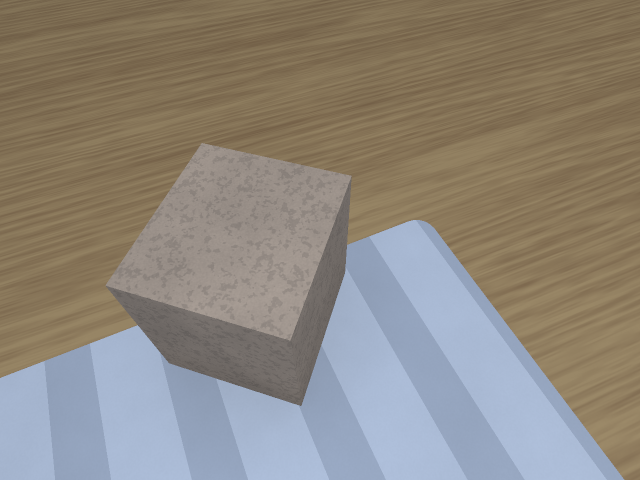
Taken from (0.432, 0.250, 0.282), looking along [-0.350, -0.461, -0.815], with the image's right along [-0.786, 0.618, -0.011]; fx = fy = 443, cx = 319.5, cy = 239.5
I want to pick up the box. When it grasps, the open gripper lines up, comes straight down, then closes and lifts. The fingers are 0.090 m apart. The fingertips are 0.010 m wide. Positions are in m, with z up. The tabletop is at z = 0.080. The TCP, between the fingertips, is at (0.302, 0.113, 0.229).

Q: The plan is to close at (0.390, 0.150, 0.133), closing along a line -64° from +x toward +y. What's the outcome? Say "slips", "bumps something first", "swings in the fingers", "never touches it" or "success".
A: success
